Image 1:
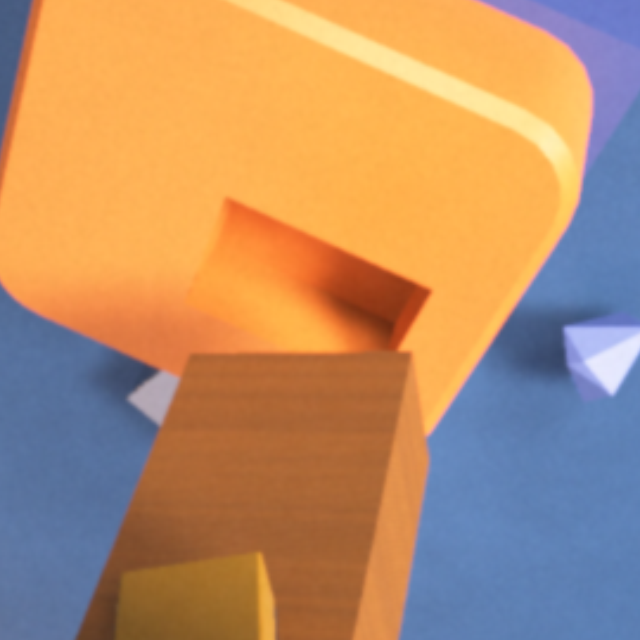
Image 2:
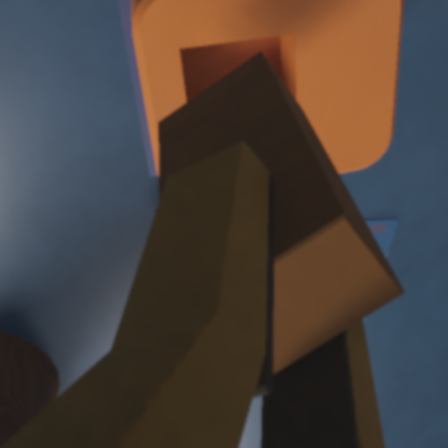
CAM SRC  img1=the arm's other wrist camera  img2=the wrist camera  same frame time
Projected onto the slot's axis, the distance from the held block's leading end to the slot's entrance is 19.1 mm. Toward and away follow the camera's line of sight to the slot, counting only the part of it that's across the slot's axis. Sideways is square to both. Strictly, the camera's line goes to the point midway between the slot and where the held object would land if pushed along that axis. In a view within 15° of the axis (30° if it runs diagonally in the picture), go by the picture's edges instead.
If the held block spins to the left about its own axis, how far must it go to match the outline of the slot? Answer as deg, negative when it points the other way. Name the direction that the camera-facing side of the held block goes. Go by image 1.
-30

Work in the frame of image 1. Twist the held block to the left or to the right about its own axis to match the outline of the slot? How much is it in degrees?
30° right

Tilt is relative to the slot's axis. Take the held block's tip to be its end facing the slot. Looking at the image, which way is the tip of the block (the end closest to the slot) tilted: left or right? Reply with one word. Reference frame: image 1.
left

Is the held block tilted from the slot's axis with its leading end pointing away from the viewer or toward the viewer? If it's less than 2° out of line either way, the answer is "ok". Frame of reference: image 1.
ok

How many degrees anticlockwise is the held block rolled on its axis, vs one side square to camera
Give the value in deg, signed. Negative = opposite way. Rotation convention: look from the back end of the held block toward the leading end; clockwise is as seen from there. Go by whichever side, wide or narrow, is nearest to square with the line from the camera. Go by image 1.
21
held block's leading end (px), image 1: [311, 404]
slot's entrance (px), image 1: [303, 296]
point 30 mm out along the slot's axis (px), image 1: [242, 443]
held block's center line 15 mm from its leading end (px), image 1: [286, 491]
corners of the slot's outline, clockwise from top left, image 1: [225, 196], [433, 290], [374, 389], [183, 302]
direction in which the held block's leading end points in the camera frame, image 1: [0.25, -0.66, 0.71]
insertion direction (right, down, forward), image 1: [0.30, -0.64, 0.71]
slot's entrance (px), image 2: [241, 77]
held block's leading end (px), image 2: [232, 114]
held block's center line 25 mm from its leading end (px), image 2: [249, 175]
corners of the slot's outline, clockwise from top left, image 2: [179, 48], [295, 33], [296, 103], [188, 120]
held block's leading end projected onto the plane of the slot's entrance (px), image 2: [218, 81]
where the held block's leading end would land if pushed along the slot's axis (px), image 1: [344, 314]
